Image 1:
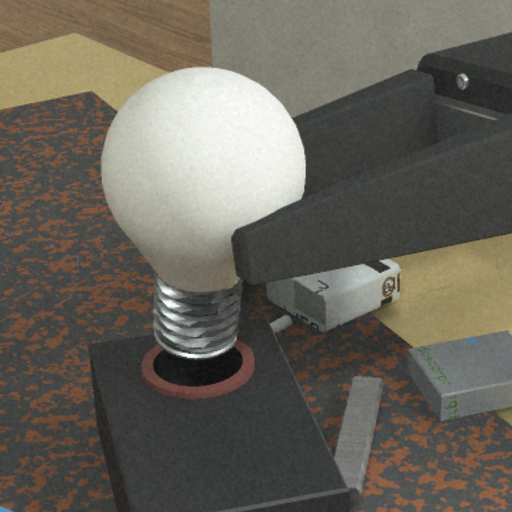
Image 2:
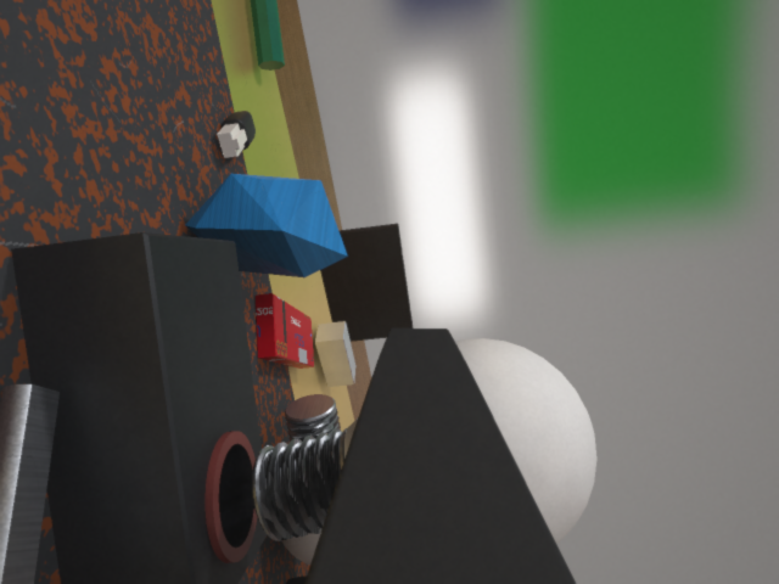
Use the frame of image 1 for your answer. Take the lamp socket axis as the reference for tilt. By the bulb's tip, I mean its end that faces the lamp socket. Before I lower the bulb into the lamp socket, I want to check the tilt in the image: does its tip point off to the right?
No
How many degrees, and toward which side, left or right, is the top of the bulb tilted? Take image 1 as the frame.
5 degrees, right
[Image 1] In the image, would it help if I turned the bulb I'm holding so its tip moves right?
Yes
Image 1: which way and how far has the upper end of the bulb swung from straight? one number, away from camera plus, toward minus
-8°
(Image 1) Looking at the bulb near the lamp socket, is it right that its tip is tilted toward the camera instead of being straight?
No
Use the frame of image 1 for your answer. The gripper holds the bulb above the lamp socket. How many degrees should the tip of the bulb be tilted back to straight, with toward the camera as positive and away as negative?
+8°
